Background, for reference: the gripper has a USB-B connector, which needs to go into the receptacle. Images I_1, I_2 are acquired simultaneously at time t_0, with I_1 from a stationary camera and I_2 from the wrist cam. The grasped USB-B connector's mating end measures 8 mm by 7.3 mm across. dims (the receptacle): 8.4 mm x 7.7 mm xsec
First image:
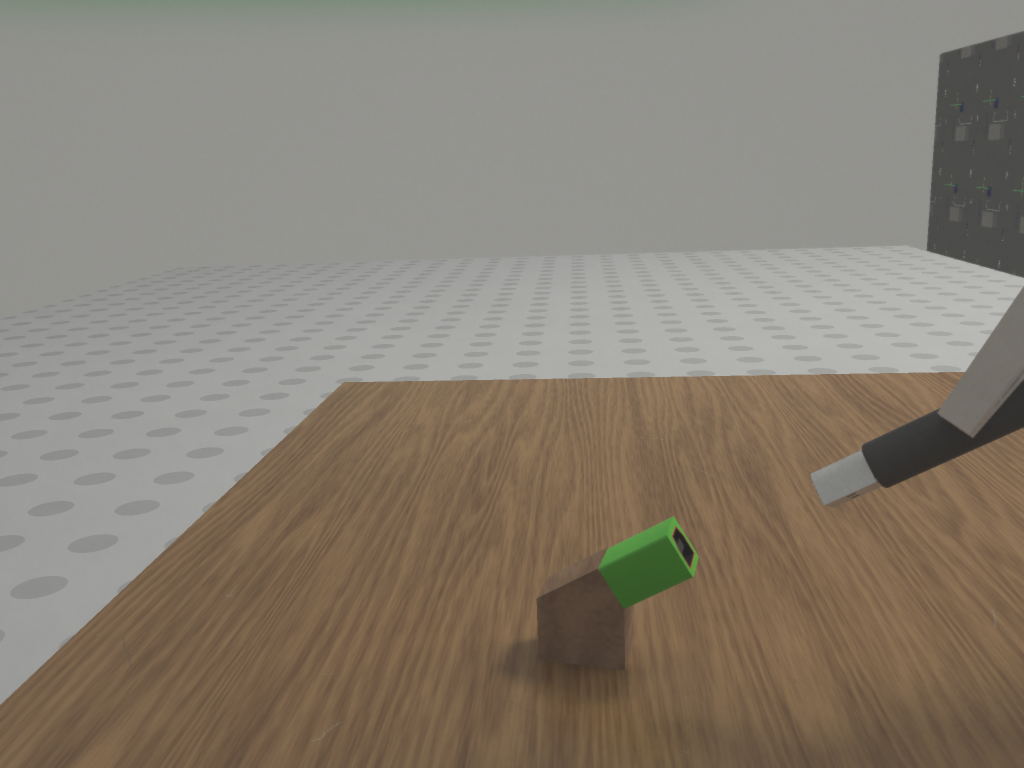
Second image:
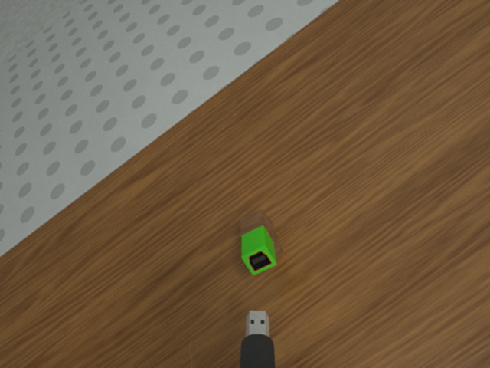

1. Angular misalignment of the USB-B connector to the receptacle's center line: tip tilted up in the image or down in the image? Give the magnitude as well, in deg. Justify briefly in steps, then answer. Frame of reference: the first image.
Tip at (820, 491)
30 mm back along its center line: (958, 428)
If it were straight, that would be at (957, 426)
The difference has a component of 2.1 px down in the image
At about 5.18 px/mm, that's 2.1 / 5.18 = 0.4 mm
Its rear end leans asin(0.4 / 30) = 1° that way, so its tip points up in the image
Answer: Up, 1°

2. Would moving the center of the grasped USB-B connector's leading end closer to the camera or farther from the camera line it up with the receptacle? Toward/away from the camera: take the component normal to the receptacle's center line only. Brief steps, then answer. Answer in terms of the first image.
The first image: tip at (820, 491), receptacle at (683, 546)
The second image: tip at (257, 318), receptacle at (259, 260)
Let g be the gap along the axis, d the offset away from the first image's camera, and s the offset downward in the first image
s ≈ 2.1 mm
In the first image it looks 31.0 mm out along the axis: 0.96 g + 0.29 d = 31.0
In the second image it looks -2.0 mm across the axis (right is positive): 0.99 d + 0.12 s = -2.0
Solving: g = 33.0 mm, d = -2.3 mm
Answer: Farther

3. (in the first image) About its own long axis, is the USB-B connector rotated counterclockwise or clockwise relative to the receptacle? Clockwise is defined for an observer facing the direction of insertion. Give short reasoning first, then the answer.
Across its tip, its midline runs from (812, 475) to (827, 507)
Matched to the receptacle, that would run from (811, 476) to (829, 505)
So it's rolled about 28° clockwise
Answer: Clockwise

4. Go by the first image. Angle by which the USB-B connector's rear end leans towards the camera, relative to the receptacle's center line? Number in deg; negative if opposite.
2

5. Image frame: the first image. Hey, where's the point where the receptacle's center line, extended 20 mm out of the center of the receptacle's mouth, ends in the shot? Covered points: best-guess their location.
(762, 508)

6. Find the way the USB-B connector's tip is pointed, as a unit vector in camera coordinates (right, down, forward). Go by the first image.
[-0.79, 0.47, 0.40]

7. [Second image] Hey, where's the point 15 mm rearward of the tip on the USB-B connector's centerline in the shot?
(257, 351)

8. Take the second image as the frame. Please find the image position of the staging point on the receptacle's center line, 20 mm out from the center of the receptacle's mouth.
(261, 289)

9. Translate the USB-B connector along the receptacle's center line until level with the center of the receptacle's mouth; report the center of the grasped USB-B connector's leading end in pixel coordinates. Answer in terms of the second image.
(254, 265)

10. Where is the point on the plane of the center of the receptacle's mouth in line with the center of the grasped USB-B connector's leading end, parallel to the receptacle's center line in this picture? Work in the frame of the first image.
(684, 555)
